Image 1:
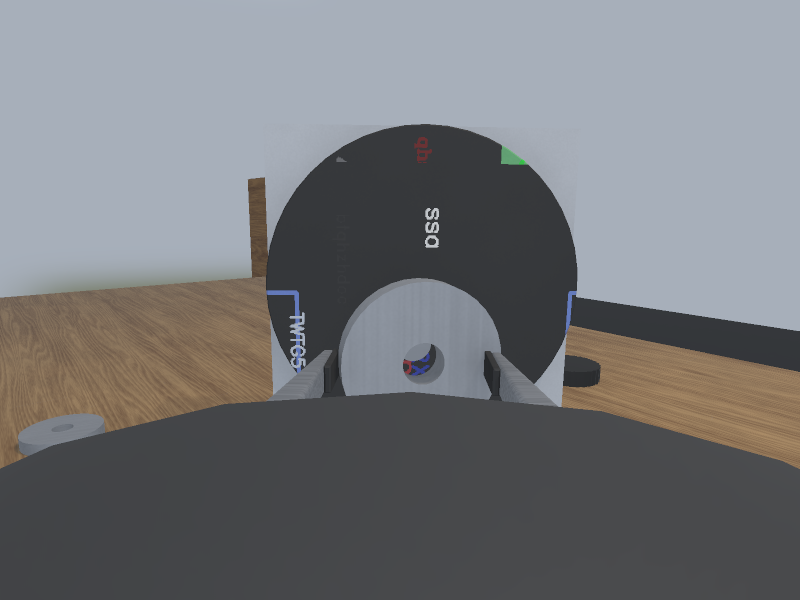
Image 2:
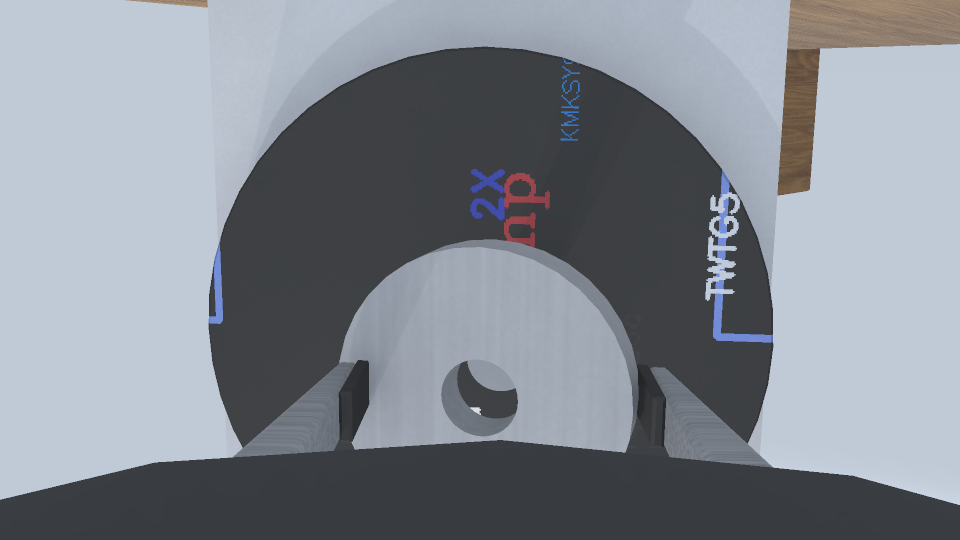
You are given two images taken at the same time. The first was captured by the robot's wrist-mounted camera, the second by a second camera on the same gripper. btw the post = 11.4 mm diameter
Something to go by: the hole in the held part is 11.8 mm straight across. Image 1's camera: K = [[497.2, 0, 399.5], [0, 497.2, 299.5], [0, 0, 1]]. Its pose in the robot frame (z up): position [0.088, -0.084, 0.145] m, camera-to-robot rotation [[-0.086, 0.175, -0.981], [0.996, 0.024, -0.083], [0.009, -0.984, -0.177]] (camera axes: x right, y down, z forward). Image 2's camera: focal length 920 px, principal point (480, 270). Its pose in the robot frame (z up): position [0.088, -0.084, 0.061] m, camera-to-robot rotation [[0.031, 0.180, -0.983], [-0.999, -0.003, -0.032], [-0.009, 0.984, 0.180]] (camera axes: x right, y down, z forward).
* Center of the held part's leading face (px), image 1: (416, 355)
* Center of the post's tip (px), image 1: (413, 343)
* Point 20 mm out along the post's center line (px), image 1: (418, 362)
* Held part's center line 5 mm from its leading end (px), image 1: (421, 360)
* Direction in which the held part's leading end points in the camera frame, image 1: [-0.22, -0.17, 0.96]
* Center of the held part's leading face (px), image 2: (493, 382)
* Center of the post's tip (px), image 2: (500, 359)
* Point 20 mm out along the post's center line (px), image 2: (489, 395)
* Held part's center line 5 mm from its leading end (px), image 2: (484, 392)
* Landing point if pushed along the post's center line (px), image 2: (500, 359)
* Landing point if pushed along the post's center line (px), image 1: (413, 343)

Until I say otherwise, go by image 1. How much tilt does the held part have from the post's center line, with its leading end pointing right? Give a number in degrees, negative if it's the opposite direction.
-10

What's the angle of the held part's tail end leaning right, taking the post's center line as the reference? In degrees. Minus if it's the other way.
10

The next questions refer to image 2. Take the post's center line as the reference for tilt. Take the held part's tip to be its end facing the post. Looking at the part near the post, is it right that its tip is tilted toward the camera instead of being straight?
Yes

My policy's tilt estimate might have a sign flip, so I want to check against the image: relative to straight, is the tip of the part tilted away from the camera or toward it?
The tip is tilted toward the camera.
